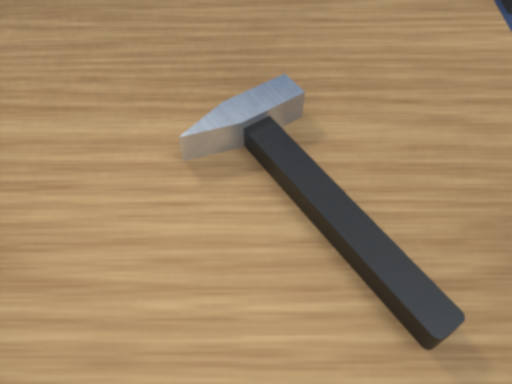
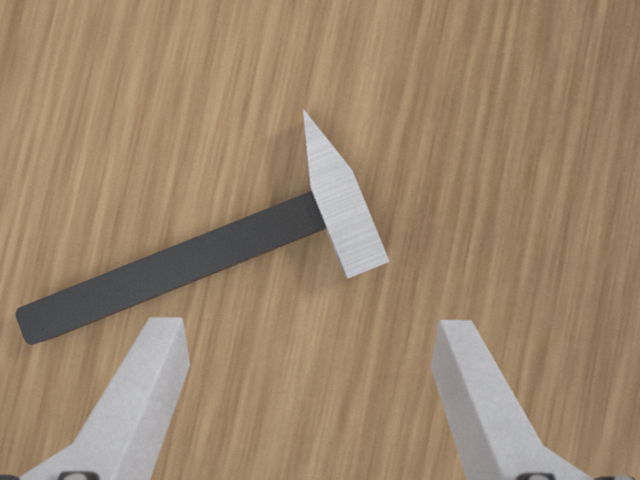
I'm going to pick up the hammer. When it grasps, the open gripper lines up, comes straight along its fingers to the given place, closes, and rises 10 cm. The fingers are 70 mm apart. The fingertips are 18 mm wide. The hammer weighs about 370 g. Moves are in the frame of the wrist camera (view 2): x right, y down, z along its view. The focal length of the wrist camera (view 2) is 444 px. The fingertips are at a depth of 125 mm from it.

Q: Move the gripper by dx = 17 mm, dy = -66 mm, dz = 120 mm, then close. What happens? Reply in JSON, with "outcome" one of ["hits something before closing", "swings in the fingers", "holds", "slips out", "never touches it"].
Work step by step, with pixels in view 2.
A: Open fingertips: [283, 173] and [409, 175]
Their height above the table: 17 mm
Way in: clear.
The fingers overlap it by 13 mm from their tips.
Width at the pads: 27 mm
Once gripped, the pads press on it about 10° from head-on.
Weight: about 370 g
Center of mass: [322, 213]
The pads can hold that.
Answer: {"outcome": "holds"}
